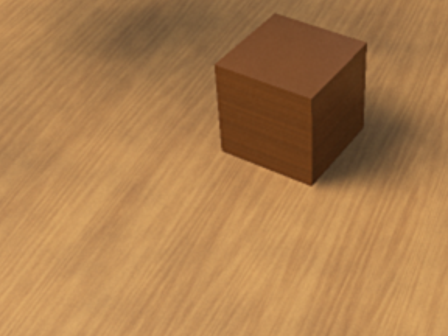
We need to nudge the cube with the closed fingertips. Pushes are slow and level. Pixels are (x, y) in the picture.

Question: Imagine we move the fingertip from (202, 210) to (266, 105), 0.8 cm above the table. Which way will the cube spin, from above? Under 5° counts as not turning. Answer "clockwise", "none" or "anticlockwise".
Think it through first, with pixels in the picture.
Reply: In the picture, it goes mostly up.
The center of mass is at (292, 98). Projected to the push's height, it's at (293, 124).
The push's line passes left of the center of mass.
Pushing up, left of the center of mass, turns it clockwise.
Answer: clockwise
